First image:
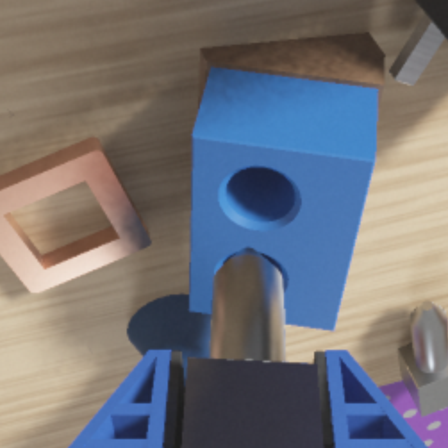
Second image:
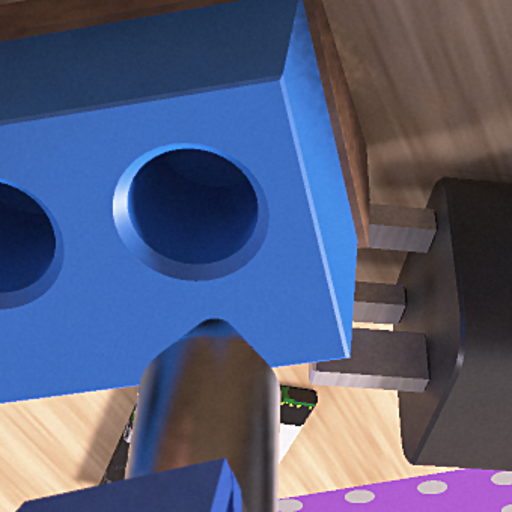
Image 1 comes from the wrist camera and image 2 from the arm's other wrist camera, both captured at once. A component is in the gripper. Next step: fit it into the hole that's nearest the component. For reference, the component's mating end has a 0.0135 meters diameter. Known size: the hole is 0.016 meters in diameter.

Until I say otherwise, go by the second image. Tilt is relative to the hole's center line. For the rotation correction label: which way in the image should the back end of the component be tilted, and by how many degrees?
Left, 5°

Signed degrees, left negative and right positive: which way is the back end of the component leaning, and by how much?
+5°

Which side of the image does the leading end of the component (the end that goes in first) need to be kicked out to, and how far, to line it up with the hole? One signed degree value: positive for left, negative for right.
-5°

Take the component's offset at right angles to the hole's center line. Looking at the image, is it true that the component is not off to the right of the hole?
No

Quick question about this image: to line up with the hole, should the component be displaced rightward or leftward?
It should be displaced leftward.

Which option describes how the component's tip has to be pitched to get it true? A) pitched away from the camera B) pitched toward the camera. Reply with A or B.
A

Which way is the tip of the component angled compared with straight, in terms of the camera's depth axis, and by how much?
Toward the camera, 5°

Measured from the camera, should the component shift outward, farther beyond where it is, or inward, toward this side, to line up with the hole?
Outward

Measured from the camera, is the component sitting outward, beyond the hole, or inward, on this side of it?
Inward

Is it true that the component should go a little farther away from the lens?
Yes
